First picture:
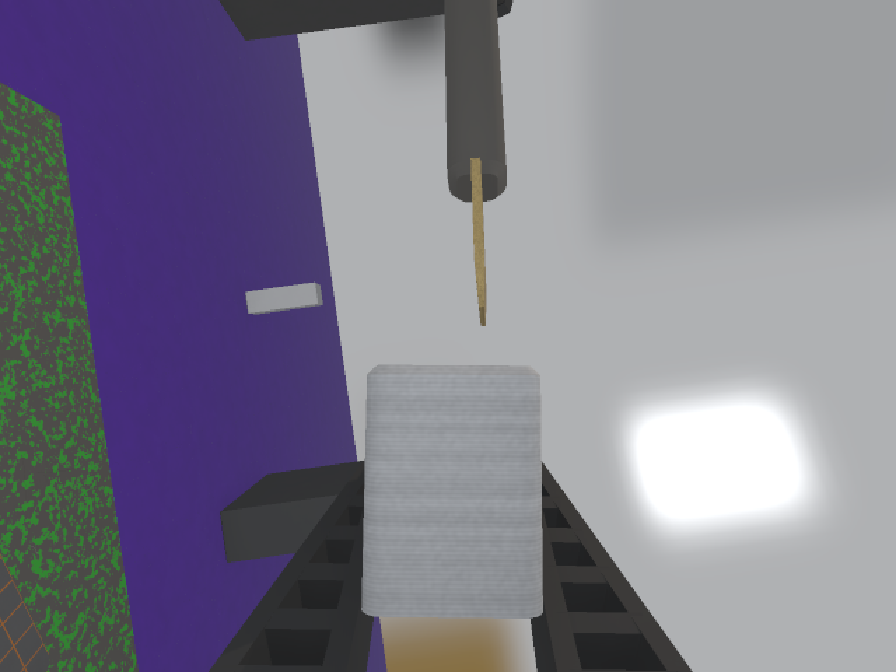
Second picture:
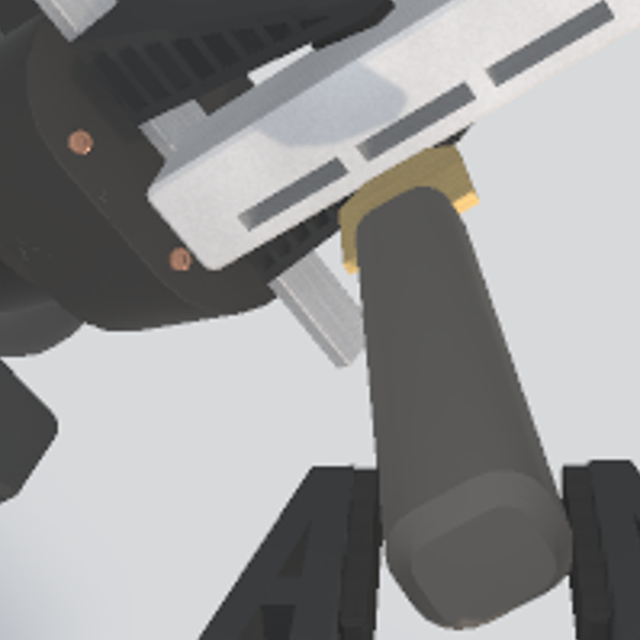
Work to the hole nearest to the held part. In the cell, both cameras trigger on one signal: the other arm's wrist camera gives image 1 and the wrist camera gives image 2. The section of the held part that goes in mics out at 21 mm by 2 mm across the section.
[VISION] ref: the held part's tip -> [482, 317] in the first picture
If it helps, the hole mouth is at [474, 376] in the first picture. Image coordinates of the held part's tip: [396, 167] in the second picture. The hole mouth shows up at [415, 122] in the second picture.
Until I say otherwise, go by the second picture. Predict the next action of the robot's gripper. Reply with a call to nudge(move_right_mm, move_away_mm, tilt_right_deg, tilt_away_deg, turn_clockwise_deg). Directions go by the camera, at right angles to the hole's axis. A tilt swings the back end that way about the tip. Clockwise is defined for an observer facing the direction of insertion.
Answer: nudge(1.2, -3.2, -8, 11, -5)
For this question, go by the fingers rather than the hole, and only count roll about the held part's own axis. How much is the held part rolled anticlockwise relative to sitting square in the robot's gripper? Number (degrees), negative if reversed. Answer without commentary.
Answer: +27
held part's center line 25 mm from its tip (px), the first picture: [478, 210]
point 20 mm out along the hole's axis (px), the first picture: [475, 281]
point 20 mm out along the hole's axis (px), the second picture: [402, 174]
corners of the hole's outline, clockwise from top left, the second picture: [355, 145], [464, 81], [476, 98], [367, 162]
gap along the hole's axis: 12.0 mm
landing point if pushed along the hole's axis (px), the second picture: [404, 137]
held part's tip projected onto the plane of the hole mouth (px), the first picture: [482, 376]
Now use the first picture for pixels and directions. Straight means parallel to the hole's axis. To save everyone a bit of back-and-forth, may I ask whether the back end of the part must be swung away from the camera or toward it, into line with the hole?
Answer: Toward
